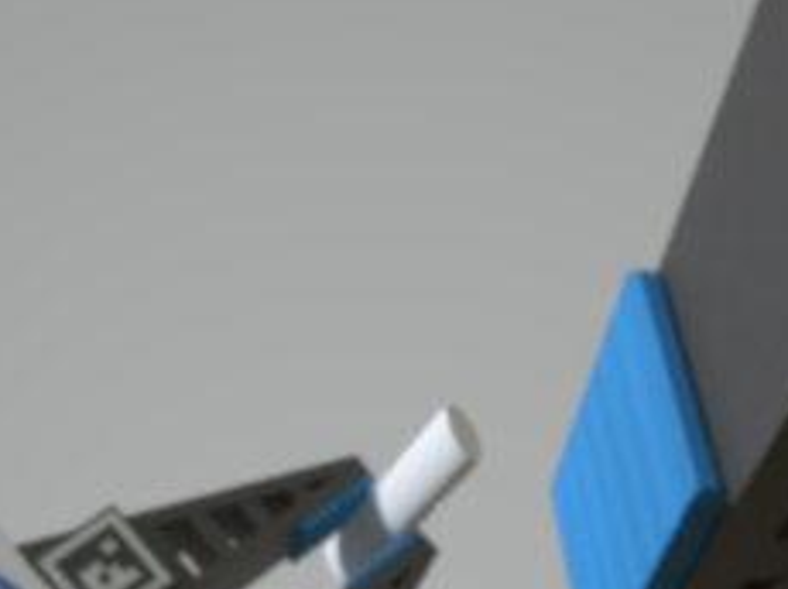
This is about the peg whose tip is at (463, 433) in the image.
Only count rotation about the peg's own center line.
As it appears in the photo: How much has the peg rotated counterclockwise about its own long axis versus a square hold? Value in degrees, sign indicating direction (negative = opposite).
-18
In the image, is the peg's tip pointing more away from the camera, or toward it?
toward
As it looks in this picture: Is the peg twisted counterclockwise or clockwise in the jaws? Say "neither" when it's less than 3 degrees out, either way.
clockwise
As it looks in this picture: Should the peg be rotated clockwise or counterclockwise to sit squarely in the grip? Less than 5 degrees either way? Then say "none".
counterclockwise
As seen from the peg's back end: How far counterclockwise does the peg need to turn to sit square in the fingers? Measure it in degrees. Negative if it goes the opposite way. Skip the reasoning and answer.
-18
